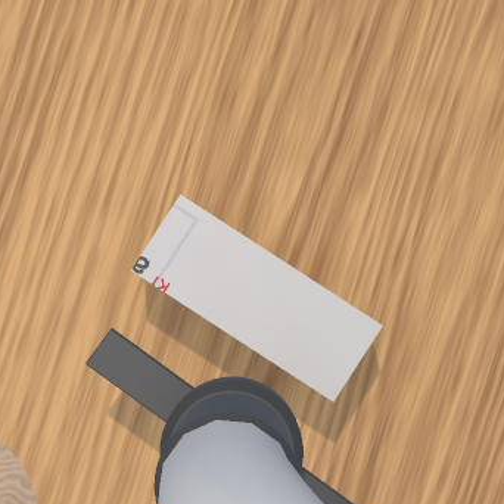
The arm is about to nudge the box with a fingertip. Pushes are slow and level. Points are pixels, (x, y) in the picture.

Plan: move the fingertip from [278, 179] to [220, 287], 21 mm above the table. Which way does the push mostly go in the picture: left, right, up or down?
down

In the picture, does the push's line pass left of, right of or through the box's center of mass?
Left of it

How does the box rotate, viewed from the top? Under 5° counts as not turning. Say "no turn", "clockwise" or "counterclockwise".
counterclockwise
